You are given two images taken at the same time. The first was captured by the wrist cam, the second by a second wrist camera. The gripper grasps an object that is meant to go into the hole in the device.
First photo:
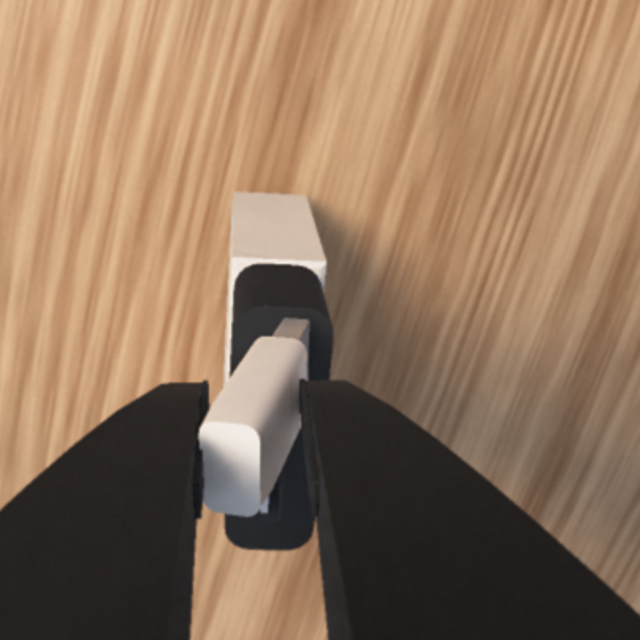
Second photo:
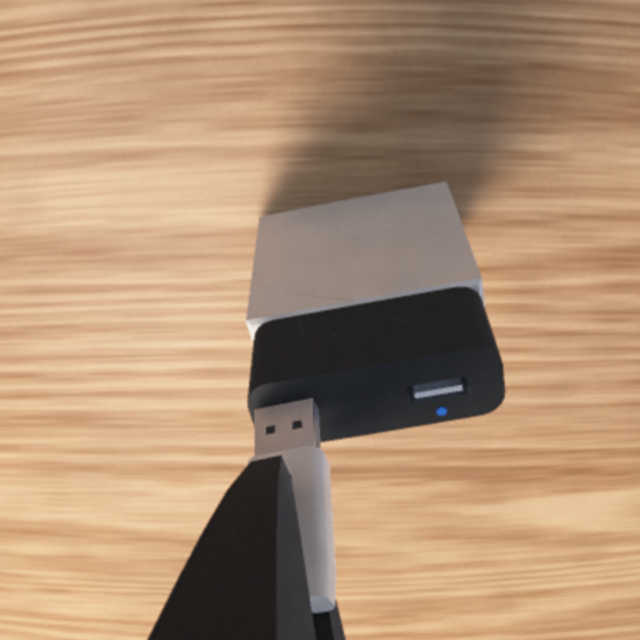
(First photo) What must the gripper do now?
Tilt the object's rear end 15.4 degrees right and 3.4 degrees farther from the camera, pivoting on its leading end. Turn it 3.9 degrees clockwise, as seen from its rear end. Move the object 7.2 mm left and 29.2 mm farther from the camera. Then slide it straight in.
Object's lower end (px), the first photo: (296, 351)
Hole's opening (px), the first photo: (270, 494)
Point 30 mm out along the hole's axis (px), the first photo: (277, 598)
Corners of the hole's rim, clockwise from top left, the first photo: (259, 466), (285, 467), (280, 521), (256, 520)
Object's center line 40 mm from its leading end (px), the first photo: (232, 465)
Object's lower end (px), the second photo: (286, 409)
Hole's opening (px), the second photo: (438, 390)
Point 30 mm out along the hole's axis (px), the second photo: (460, 501)
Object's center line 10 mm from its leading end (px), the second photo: (287, 452)
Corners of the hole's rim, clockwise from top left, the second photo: (406, 386), (467, 376), (470, 394), (409, 405)
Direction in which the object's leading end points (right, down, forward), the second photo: [-0.03, -0.78, 0.62]
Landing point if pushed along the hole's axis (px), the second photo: (286, 406)
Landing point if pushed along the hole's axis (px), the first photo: (296, 349)
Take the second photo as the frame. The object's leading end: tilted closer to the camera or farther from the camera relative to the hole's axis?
Closer
